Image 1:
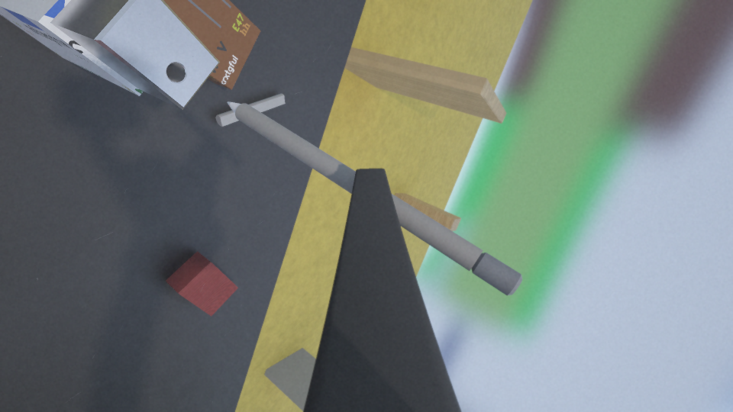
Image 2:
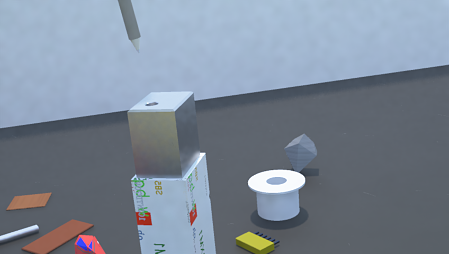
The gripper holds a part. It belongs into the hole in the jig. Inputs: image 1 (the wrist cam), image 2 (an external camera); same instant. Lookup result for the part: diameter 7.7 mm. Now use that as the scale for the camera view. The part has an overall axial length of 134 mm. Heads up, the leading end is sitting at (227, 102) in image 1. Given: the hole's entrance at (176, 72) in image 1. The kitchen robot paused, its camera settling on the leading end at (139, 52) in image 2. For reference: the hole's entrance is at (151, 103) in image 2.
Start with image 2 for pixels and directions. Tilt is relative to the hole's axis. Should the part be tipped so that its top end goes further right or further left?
right

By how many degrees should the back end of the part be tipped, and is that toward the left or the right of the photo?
8°, toward the right.

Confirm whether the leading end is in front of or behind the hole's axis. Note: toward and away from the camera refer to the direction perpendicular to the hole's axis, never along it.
In front

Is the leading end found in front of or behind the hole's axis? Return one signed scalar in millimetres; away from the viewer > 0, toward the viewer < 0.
-4

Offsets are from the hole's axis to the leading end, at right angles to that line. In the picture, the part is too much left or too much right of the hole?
Too much left

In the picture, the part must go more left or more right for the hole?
More right

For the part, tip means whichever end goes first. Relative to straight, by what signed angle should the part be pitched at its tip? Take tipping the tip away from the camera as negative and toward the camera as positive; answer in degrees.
+5°

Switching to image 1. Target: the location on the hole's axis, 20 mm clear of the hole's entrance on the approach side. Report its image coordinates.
(201, 82)

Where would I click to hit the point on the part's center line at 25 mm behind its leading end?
(267, 127)

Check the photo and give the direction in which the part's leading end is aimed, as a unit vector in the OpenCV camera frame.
[-0.78, -0.52, 0.34]

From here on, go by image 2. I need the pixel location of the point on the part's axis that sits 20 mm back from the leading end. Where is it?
(130, 22)

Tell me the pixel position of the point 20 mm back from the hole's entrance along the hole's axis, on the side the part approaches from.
(147, 73)

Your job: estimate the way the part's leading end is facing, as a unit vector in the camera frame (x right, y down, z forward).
[0.21, 0.89, 0.40]

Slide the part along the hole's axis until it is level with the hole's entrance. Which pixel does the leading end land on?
(146, 106)

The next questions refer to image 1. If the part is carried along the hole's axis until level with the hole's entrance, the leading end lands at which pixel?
(183, 84)

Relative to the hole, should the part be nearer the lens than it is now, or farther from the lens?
Nearer

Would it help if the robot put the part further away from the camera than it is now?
No
